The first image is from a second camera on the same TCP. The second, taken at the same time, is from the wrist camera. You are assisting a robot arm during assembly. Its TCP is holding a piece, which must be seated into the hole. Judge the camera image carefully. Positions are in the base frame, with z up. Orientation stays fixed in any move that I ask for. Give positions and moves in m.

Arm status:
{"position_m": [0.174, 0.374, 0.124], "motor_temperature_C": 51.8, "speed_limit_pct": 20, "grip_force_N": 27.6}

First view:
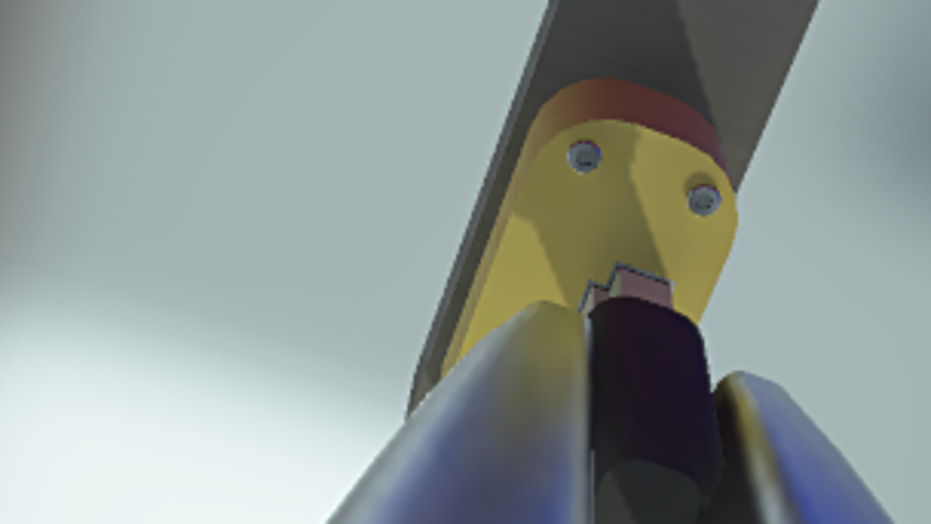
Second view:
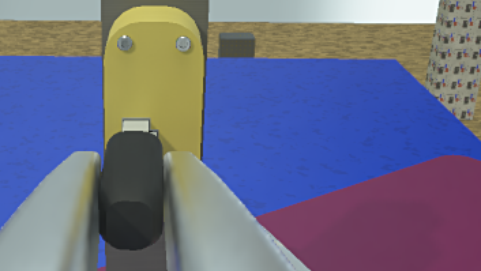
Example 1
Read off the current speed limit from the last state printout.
20%
